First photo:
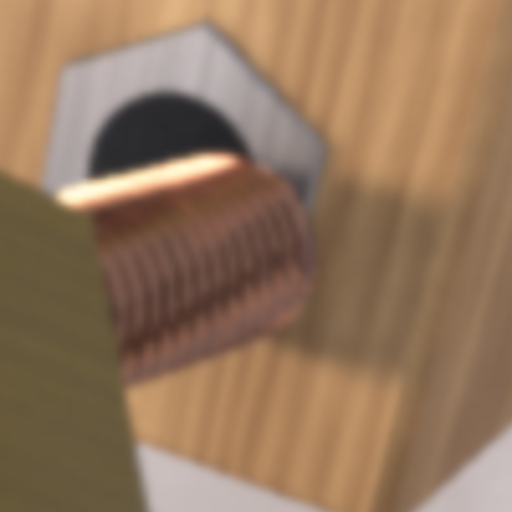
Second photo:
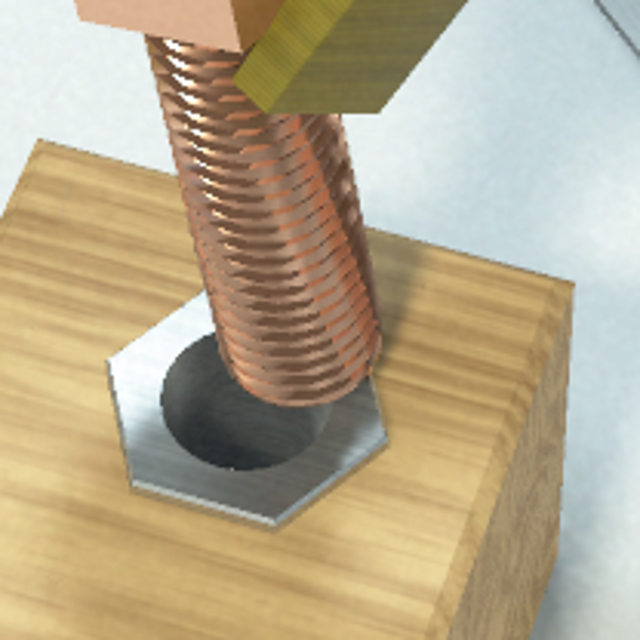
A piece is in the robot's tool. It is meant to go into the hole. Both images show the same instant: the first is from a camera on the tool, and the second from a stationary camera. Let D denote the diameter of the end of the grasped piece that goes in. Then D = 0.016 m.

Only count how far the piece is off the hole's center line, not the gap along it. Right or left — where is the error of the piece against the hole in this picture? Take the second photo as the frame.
Right
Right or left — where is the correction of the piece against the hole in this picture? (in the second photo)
Left
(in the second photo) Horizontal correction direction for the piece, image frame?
left
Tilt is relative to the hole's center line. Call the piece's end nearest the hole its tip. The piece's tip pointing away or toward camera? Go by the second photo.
away
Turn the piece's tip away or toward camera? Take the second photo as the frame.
toward
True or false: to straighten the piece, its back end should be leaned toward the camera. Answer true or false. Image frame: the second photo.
false
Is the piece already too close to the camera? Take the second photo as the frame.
No
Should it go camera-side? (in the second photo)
Yes.
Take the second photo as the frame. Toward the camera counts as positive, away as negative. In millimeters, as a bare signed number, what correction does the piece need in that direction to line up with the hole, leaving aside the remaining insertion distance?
6
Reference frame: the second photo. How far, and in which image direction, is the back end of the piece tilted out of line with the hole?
6° to the left
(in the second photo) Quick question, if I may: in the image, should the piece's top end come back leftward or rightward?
It should come back 6° rightward.
